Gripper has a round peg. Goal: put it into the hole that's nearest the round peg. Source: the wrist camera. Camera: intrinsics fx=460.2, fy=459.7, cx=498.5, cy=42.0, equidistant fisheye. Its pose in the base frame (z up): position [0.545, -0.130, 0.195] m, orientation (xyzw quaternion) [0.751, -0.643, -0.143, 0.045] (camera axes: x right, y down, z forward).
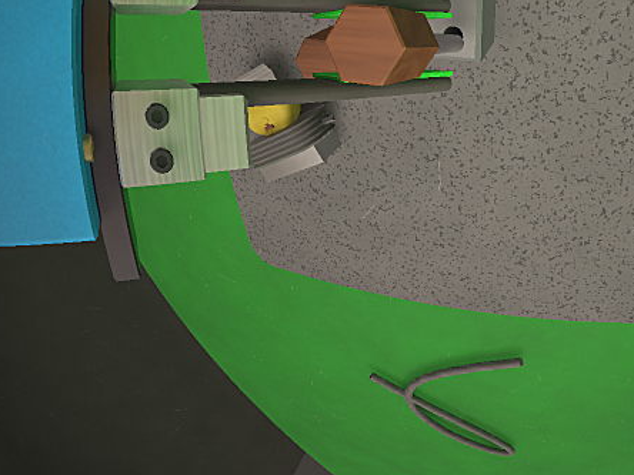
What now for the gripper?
Tilt the round peg's tail end 15° toward the bottom of the picture, pivoting on its tip. Move the round peg 4.0 mm to the left. Then slide it straight in.

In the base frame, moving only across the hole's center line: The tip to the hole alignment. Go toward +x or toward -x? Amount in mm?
-x, 1.1 mm

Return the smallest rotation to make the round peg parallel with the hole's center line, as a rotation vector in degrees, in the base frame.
[1, -15, 0]

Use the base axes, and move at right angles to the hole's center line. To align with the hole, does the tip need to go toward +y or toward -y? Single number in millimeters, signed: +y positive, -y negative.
3.9

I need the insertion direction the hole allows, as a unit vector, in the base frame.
[0.00, 0.00, -1.00]

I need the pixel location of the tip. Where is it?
(455, 43)

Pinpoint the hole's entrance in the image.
(453, 36)

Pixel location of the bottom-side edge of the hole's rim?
(453, 46)

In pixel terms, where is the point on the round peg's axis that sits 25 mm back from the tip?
(435, 43)

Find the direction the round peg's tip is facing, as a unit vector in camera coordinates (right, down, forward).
[0.14, 0.00, 0.99]

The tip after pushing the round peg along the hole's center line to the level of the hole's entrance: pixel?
(463, 35)

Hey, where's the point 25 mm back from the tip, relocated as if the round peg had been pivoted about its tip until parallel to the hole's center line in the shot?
(434, 65)
